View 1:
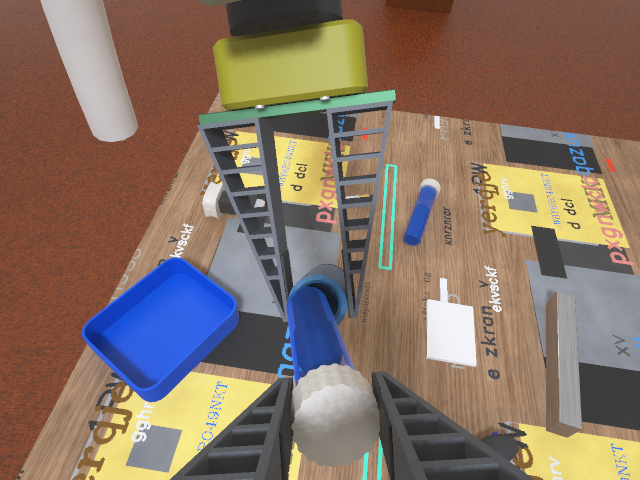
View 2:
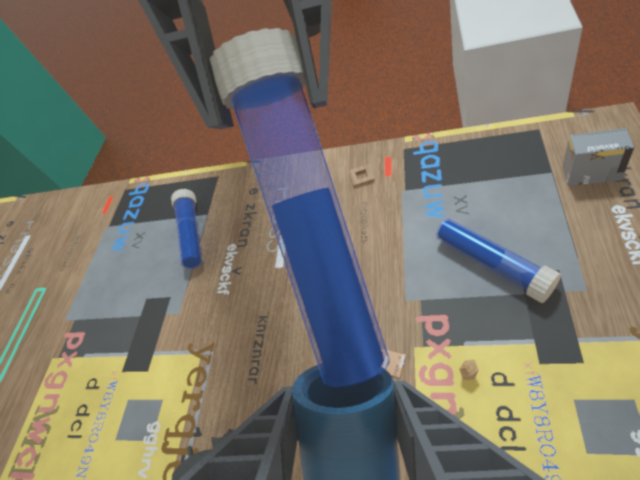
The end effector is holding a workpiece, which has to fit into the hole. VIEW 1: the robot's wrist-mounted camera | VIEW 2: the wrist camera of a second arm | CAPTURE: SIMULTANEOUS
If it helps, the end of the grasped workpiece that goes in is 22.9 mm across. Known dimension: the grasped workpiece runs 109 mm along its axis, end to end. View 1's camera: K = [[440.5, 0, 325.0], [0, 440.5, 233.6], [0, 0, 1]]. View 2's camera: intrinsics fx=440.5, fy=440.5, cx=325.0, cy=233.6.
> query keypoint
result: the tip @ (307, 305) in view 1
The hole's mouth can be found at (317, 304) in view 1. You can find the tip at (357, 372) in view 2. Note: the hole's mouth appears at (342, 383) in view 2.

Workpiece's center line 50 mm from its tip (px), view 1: (317, 345)
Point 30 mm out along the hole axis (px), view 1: (309, 316)
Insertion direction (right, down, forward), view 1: [0.11, -0.04, 0.99]
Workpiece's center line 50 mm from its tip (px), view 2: (309, 226)
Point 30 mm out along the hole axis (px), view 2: (333, 296)
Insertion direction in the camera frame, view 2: [0.10, 0.98, 0.20]
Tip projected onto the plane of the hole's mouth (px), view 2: (358, 382)
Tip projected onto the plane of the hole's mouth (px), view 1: (308, 304)
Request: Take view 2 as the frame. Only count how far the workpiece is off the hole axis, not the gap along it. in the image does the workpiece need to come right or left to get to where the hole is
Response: left
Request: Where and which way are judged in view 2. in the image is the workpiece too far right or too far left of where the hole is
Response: too far right
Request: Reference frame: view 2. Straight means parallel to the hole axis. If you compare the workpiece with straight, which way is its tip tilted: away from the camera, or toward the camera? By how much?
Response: Toward the camera, 9.7 degrees
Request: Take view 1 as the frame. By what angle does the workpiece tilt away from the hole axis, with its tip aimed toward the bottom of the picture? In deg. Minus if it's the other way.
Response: -8.2
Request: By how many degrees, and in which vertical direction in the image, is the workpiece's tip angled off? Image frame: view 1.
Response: 8.2° up
